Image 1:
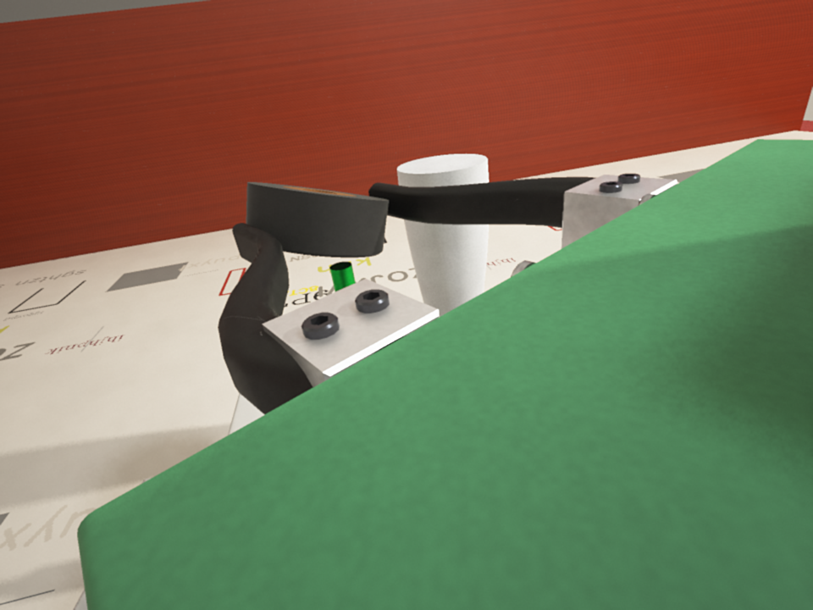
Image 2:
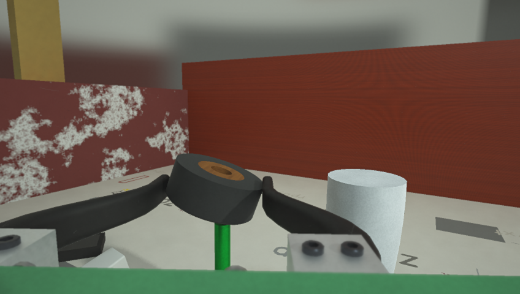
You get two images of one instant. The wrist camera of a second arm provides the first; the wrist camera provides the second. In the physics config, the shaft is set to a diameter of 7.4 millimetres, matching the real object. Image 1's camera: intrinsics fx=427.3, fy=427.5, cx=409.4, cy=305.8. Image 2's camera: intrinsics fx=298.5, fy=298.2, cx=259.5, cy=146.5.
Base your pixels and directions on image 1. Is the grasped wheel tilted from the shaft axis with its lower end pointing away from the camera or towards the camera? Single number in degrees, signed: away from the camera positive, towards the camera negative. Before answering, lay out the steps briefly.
If it were straight, the grasped wheel would be seen about 72° from end-on
It's seen about 81° from end-on
Its rear end leans 81 - 72 = 9° away from the camera, so its lower end points towards the camera
Final answer: -9
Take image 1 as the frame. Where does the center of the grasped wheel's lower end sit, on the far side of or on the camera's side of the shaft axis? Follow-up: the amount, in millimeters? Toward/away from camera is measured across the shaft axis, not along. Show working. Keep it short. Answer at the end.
Image 1: lower end at (316, 244), shaft at (340, 265)
Image 2: lower end at (210, 202), shaft at (222, 222)
Let g be the gap along the axis, d the offset away from image 1's camera, and s the offset to the right in image 1
s ≈ -5.9 mm
In image 1 it looks 7.7 mm out along the axis: 0.93 g + 0.36 d + 0.01 s = 7.7
In image 2 it looks -5.5 mm across the axis (right is positive): 0.57 d + 0.82 s = -5.5
Solving: g = 8.8 mm, d = -1.2 mm
Final answer: camera's side, 1.2 mm
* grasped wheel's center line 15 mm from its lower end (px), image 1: (320, 195)
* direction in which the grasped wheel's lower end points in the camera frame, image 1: [-0.13, 0.96, 0.26]
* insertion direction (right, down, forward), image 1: [0.12, 0.88, 0.47]
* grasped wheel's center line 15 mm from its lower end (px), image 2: (220, 172)
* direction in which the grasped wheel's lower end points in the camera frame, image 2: [-0.34, 0.93, 0.14]
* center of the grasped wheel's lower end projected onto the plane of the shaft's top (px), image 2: (210, 220)
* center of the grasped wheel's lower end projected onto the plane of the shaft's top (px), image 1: (322, 270)
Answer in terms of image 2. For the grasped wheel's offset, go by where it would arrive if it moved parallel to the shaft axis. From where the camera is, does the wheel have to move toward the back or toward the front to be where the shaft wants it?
front
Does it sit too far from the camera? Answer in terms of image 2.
Yes.
